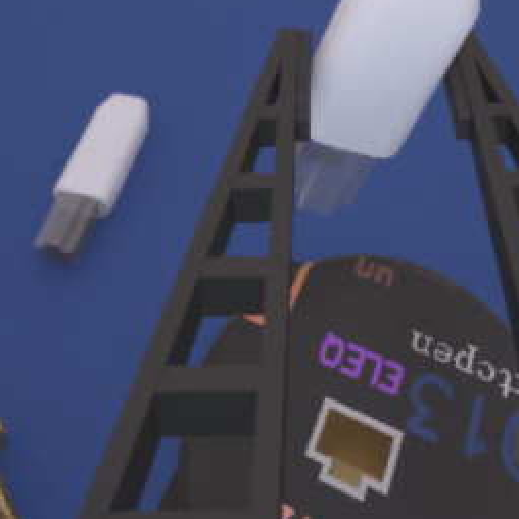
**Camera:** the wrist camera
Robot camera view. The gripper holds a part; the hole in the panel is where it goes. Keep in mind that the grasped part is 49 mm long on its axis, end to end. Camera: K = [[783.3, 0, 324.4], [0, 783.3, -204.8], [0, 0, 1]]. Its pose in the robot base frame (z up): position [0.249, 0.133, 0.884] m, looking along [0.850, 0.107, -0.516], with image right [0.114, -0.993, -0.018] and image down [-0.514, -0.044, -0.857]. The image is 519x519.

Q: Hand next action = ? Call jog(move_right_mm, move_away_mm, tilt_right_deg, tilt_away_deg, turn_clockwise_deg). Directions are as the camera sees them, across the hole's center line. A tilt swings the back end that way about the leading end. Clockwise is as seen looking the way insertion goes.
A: jog(8.4, -14.7, -19, 1, 22)

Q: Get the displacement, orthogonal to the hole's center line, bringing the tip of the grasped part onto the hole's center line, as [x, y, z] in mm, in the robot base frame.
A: [-14.2, -9.3, 1.2]

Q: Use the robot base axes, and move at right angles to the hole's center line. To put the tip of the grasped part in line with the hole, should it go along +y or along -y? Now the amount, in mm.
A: -y, 9.3 mm

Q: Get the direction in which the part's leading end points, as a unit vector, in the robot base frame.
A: [-0.10, 0.34, -0.93]

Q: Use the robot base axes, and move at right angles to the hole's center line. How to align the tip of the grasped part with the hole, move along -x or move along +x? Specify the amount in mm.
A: -x, 14.2 mm

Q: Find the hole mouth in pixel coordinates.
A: (354, 444)

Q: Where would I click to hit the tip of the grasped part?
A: (315, 181)

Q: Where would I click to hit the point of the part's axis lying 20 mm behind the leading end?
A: (359, 98)

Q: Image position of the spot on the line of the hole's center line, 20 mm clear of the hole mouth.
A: (359, 374)

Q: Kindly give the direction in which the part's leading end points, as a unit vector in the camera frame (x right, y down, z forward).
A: [-0.34, 0.84, 0.43]

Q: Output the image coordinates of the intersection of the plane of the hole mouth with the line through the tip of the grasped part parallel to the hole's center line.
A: (311, 347)
